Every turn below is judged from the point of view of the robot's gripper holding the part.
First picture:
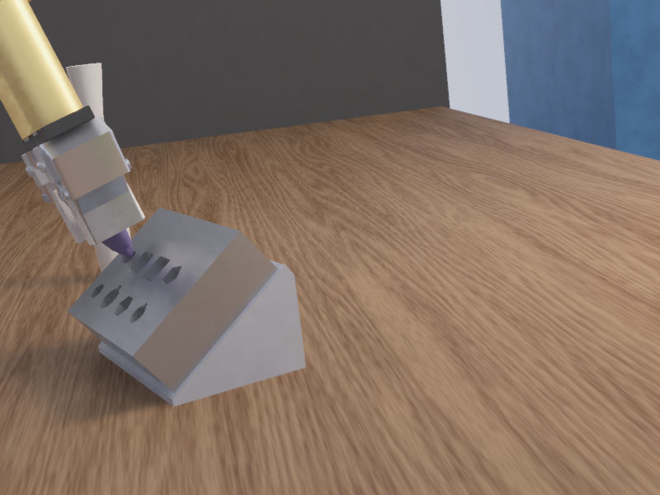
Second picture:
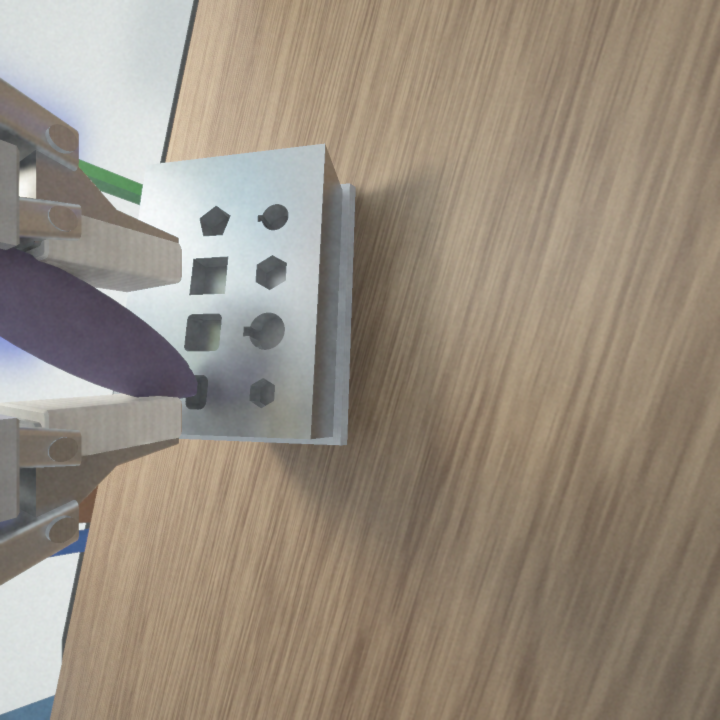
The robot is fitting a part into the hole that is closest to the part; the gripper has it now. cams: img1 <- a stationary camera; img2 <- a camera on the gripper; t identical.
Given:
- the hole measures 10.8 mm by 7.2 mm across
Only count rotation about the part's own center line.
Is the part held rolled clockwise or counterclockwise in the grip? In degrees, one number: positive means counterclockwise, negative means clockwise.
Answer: 16
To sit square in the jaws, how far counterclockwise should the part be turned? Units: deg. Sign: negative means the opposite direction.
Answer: -16
